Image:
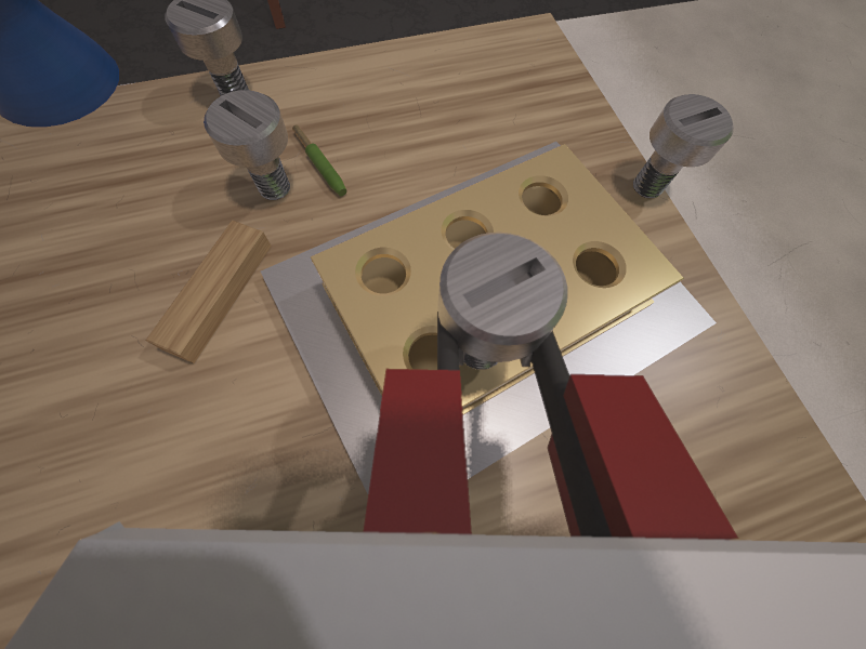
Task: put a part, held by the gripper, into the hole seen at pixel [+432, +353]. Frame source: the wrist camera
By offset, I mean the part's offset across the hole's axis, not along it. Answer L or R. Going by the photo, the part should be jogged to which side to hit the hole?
L
